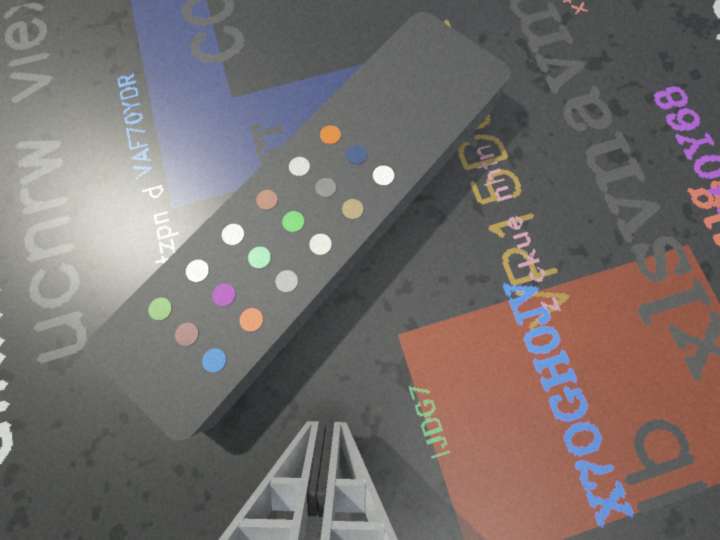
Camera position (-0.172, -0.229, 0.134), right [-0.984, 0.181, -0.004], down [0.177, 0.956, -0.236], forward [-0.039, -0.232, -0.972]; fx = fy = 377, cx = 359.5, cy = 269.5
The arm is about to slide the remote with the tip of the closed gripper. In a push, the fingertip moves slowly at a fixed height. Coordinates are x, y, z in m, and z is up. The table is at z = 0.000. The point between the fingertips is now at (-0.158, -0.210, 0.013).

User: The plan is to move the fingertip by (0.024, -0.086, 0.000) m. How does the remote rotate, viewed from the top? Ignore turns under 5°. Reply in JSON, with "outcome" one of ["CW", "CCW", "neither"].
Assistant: {"outcome": "CW"}
